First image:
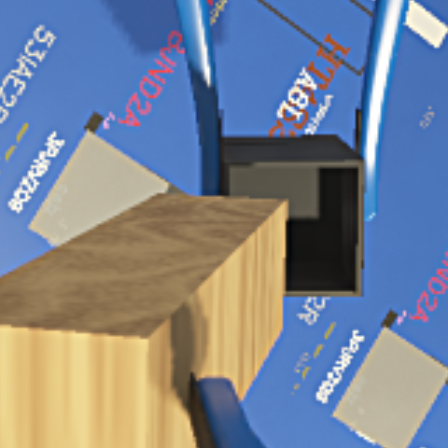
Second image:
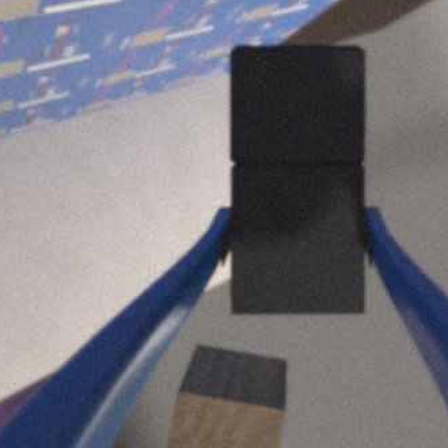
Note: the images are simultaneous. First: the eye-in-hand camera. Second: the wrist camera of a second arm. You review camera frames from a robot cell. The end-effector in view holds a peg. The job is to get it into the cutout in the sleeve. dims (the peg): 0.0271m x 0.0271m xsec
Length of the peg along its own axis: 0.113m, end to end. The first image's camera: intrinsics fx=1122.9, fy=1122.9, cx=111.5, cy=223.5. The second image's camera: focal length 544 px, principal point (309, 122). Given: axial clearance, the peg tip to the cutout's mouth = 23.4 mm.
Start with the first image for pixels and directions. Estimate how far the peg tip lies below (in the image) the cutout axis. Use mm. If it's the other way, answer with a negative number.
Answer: 2.8
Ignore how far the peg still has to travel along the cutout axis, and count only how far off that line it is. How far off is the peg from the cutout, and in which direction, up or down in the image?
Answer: 2.8 mm down
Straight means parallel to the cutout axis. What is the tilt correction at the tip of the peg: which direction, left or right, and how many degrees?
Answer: Left, 11°
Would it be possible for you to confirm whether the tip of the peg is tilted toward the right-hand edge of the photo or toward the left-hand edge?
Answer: It is tilted toward the right-hand edge.
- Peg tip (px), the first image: (219, 260)
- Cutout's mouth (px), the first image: (293, 229)
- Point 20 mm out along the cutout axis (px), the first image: (299, 246)
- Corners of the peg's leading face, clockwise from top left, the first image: (157, 193), (287, 199), (282, 329), (155, 318)
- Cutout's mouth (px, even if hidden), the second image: (299, 292)
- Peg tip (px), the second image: (237, 374)
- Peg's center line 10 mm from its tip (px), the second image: (230, 410)
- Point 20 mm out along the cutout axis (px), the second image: (299, 366)
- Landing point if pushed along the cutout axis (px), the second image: (237, 288)
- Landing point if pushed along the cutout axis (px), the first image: (219, 240)
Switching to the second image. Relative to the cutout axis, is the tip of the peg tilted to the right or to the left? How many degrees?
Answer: 11° right
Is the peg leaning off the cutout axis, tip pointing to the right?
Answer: Yes
